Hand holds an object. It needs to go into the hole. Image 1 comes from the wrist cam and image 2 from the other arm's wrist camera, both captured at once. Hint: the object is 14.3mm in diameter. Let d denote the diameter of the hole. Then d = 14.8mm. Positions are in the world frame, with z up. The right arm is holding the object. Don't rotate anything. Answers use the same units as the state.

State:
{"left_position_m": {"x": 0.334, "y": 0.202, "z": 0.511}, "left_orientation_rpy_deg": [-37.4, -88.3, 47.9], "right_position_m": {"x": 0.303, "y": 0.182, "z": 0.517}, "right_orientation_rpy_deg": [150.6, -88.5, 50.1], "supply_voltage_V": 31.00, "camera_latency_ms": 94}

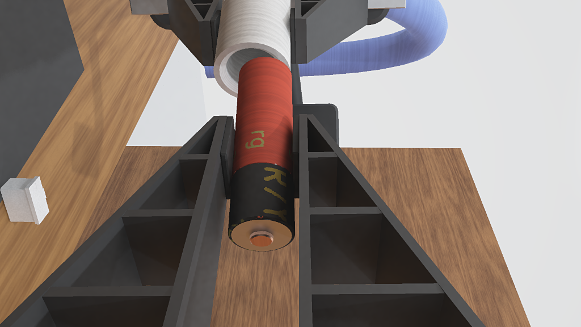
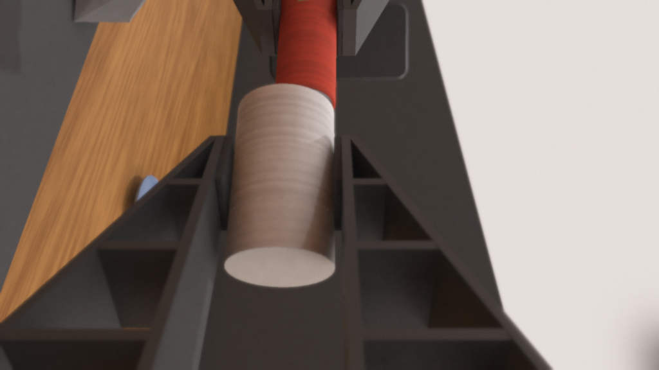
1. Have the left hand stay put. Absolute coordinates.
{"x": 0.334, "y": 0.202, "z": 0.511}
